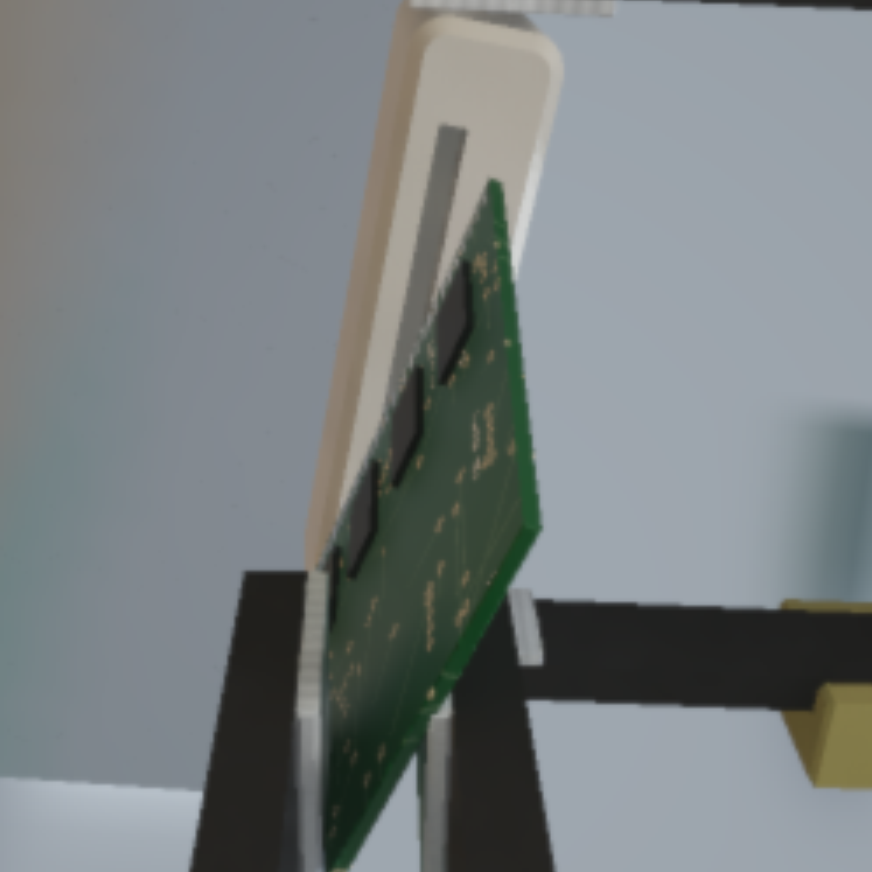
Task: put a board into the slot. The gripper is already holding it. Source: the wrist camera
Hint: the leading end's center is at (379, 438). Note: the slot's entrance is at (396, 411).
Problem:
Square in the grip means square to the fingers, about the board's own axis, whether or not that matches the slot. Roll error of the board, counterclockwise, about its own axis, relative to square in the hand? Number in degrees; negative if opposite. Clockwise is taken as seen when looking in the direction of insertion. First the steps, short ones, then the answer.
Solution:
Across its leading end, its midline runs from (374, 436) to (385, 440)
Square in the fingers, that would run from (373, 437) to (386, 438)
So it's rolled about 20° clockwise
Answer: -20
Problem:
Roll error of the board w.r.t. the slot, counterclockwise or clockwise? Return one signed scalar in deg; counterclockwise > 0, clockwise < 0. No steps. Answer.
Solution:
-10
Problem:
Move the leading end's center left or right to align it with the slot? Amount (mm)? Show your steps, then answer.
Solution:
Leading end at (379, 438), slot at (396, 411)
Gap along the axis ≈ 12.0 mm
Pushed straight in, it lands at (376, 404)
Its miss has a component of 18.3 px left
Scale that way ≈ 7.28 px/mm
Offset = 18.3 / 7.28 = 2.5 mm
Answer: Right, 2.5 mm
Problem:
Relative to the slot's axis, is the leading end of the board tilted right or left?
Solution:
Right
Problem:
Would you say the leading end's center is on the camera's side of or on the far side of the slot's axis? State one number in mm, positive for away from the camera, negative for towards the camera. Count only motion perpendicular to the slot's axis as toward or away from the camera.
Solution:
-1.3
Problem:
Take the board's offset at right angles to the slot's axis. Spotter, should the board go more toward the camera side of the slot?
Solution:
No
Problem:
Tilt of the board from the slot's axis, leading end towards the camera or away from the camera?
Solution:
Towards
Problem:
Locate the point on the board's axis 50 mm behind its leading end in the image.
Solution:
(369, 700)
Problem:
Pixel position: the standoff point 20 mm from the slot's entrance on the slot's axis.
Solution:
(403, 470)
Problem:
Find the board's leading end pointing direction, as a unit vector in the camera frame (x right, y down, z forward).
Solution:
[0.02, -0.65, 0.76]
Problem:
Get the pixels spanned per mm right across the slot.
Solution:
7.3
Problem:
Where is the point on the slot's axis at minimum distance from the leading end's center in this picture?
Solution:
(400, 445)
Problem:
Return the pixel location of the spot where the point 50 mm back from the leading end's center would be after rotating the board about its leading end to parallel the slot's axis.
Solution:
(397, 634)
